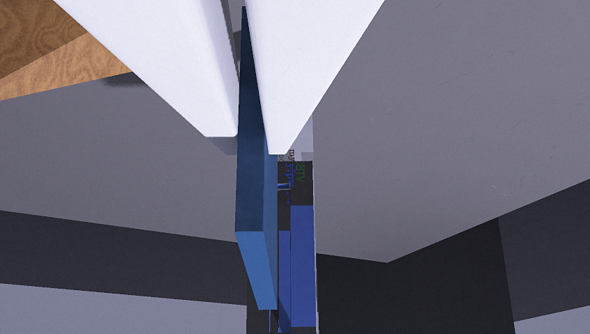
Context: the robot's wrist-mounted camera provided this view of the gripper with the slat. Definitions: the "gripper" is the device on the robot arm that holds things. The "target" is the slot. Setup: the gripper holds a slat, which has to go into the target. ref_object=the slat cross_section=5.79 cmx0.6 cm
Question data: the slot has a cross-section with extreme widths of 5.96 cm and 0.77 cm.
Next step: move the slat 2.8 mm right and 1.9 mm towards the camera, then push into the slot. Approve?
Yes. It's already straight, so go ahead.
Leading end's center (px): [268, 225]
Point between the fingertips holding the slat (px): [256, 132]
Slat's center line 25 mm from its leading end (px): [264, 198]
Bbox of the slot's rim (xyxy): [269, 183, 290, 333]
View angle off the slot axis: 16°
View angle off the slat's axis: 19°
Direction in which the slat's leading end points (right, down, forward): [0.01, 0.41, 0.91]
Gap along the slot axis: 31.3 mm
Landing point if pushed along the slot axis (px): [272, 250]
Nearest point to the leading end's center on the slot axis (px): [277, 229]
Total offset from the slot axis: 3.4 mm
